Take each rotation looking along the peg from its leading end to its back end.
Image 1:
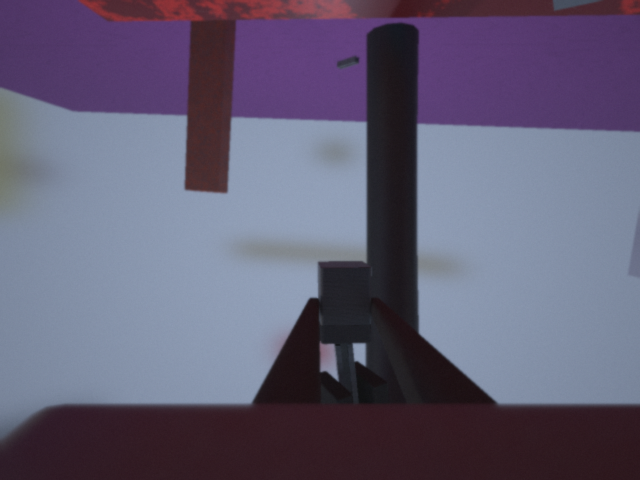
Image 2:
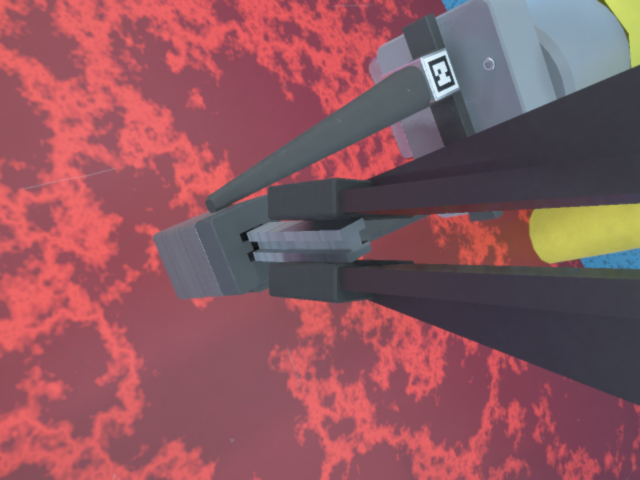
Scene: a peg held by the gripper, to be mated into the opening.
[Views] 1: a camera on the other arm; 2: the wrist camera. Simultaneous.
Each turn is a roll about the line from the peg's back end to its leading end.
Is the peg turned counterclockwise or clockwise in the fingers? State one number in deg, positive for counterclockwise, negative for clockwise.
-21

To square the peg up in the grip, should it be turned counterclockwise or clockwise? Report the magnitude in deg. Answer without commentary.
Counterclockwise, 21 deg

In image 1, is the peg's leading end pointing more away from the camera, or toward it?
Toward
